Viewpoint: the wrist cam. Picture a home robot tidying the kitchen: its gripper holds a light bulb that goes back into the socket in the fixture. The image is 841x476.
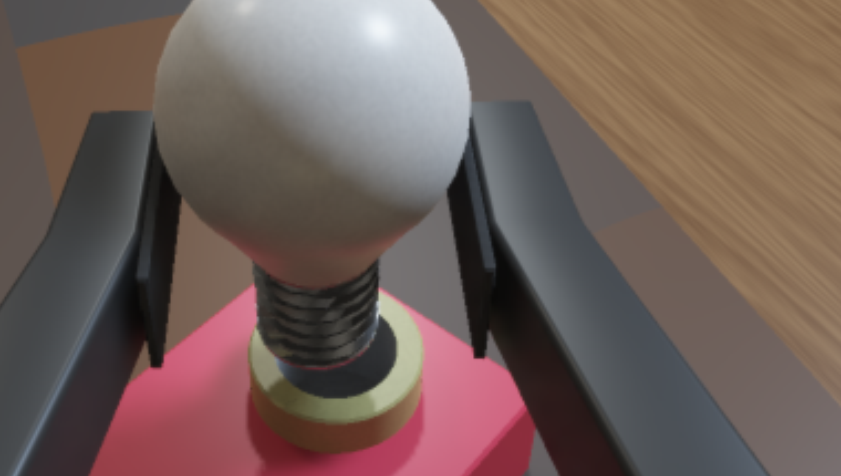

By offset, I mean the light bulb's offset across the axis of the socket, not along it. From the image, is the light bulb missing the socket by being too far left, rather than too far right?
Yes

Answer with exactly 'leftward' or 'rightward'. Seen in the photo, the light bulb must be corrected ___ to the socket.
rightward

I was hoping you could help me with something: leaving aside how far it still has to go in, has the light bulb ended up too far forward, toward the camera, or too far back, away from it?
forward

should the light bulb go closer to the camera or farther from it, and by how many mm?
farther from the camera, 3.1 mm

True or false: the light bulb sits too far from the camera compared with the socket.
False
